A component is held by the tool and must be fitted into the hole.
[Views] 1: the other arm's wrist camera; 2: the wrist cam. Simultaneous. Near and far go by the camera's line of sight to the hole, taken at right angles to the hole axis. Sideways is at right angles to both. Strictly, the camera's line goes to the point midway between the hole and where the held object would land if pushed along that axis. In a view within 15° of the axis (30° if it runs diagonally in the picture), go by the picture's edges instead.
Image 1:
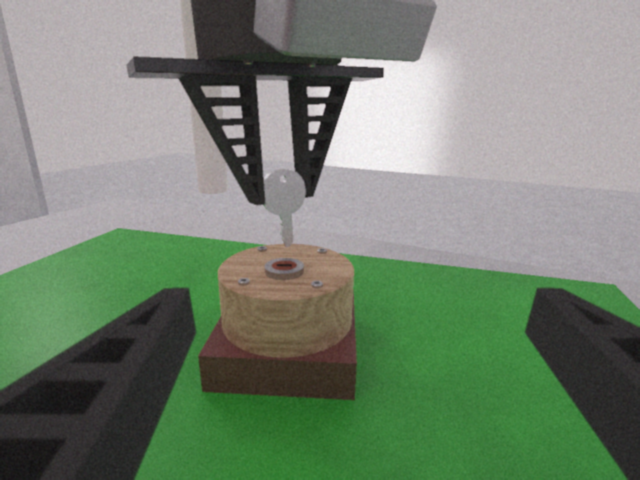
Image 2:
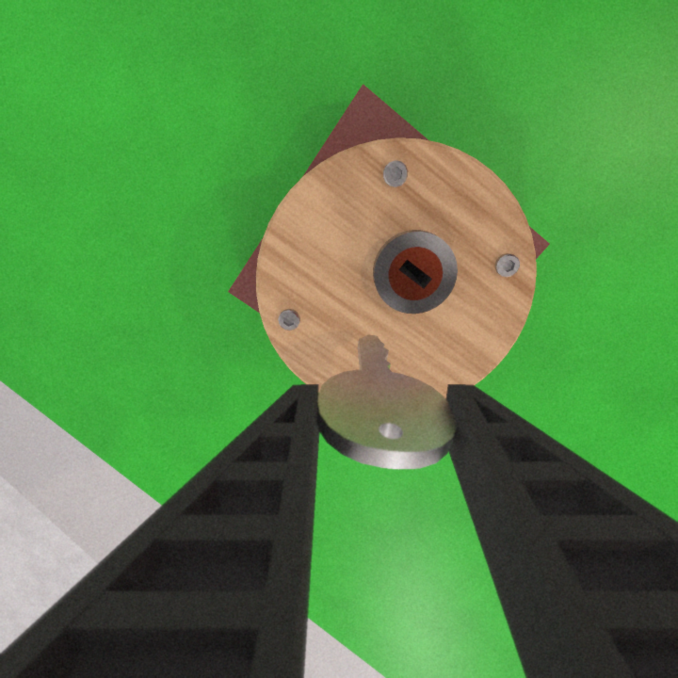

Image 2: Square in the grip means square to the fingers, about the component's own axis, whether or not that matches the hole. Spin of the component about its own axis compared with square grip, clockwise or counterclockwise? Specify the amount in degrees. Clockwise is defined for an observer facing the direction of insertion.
7 deg clockwise
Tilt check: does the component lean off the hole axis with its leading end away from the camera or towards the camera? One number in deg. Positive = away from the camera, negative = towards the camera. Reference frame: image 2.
-5
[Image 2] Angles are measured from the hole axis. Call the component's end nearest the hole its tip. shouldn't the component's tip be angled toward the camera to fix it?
no
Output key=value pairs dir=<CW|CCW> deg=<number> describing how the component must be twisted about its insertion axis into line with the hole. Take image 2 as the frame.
dir=CW deg=30
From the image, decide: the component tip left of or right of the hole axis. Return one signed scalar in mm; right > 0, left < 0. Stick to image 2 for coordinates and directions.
-15.8
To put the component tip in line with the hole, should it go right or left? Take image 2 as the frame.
right
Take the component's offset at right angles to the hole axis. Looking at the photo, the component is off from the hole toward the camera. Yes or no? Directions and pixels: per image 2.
No
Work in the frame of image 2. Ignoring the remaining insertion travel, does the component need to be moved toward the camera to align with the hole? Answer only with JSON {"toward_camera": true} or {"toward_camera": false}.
{"toward_camera": true}
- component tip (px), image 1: (287, 246)
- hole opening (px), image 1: (284, 265)
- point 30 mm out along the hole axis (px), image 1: (283, 209)
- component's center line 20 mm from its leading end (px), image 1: (284, 212)
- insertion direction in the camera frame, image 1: [-0.01, 0.94, 0.34]
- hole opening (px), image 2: (415, 274)
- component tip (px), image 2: (372, 339)
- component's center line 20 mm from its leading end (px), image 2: (379, 381)
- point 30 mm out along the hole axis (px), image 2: (442, 309)
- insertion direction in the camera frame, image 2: [0.02, -0.35, 0.94]
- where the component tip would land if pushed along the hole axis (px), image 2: (371, 335)
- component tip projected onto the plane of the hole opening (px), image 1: (287, 251)
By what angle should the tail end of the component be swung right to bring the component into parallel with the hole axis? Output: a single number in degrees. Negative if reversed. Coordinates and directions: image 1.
3
